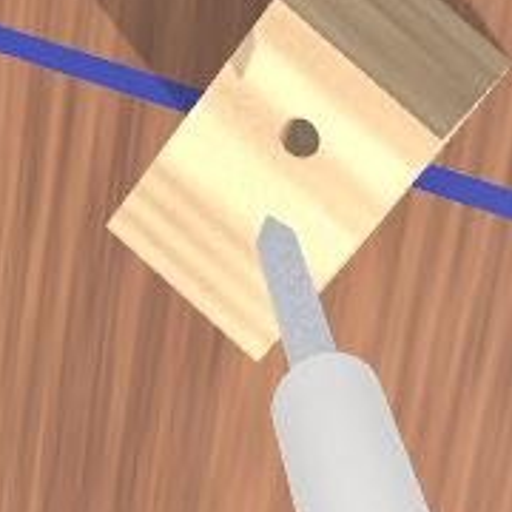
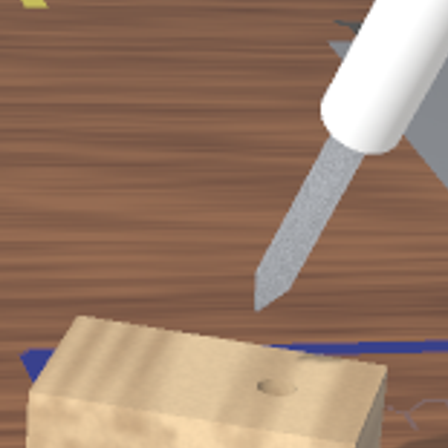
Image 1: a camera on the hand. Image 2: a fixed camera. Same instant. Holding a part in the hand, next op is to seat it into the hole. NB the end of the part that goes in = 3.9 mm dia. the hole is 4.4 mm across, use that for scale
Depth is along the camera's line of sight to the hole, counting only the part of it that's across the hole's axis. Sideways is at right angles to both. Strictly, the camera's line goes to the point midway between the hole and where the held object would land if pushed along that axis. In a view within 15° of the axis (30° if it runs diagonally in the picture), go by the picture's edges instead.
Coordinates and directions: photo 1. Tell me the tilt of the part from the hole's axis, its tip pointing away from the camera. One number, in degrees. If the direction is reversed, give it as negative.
25
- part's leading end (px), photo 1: [268, 217]
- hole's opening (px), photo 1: [299, 137]
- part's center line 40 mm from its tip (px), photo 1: [341, 448]
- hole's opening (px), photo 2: [277, 387]
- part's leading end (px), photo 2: [256, 308]
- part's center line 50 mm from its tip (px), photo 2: [418, 16]
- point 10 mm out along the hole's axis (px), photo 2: [284, 303]
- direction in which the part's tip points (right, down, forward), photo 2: [-0.44, 0.45, 0.78]
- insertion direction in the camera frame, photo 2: [-0.16, 0.86, 0.49]
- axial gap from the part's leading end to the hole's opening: 10.3 mm
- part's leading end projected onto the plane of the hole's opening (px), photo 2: [249, 396]
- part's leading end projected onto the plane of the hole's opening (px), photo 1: [312, 175]
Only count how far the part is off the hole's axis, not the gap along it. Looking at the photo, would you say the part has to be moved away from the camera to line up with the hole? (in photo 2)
Yes
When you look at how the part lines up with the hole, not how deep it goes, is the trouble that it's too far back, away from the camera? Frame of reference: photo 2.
No
